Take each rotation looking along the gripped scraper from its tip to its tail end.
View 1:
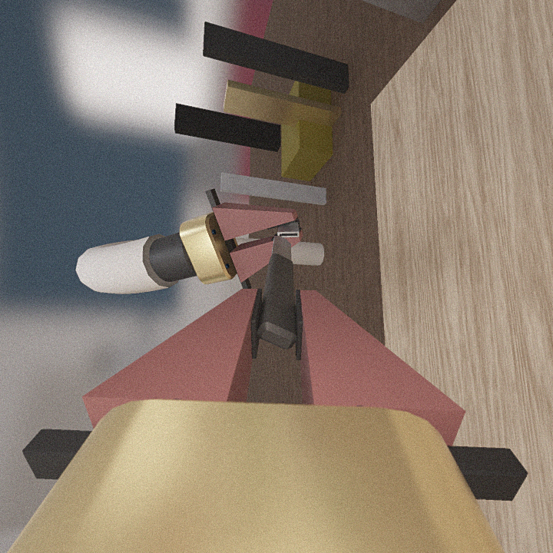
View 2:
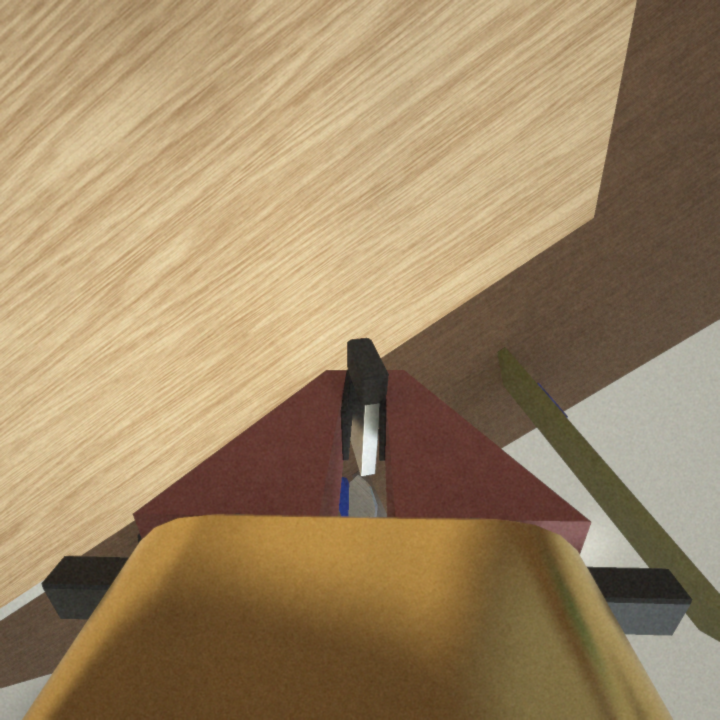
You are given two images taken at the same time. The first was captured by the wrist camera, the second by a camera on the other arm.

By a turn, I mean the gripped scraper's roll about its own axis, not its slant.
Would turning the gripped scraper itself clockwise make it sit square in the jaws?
yes
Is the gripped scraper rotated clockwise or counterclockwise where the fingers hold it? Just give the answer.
counterclockwise
